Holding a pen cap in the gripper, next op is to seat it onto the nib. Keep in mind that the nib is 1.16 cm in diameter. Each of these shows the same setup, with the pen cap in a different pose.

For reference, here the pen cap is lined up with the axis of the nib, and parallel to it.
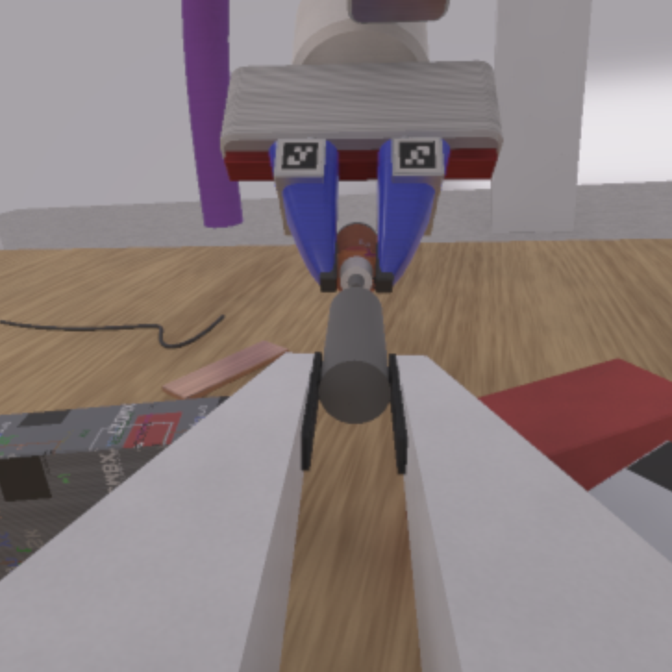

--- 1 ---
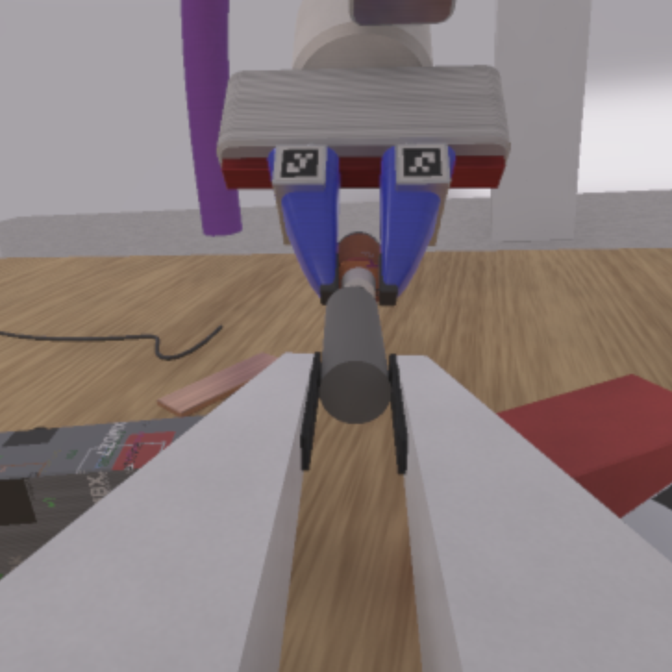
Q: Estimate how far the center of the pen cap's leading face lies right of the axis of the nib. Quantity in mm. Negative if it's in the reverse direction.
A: -2
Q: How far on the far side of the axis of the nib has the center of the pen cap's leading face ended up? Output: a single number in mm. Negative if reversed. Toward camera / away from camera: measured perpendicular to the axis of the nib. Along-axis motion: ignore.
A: -1
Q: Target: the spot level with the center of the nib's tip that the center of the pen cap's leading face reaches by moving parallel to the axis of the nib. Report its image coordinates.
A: (352, 298)

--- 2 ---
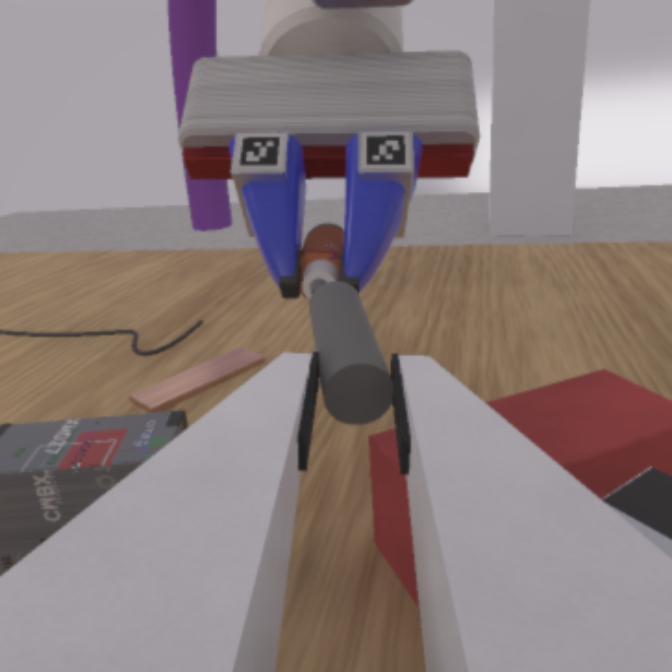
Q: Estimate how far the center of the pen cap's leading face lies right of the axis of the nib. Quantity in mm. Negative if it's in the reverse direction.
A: 5
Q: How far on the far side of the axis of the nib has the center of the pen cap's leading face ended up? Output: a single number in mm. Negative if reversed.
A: 0
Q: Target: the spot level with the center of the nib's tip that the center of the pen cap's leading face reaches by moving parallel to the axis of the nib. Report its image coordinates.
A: (335, 298)
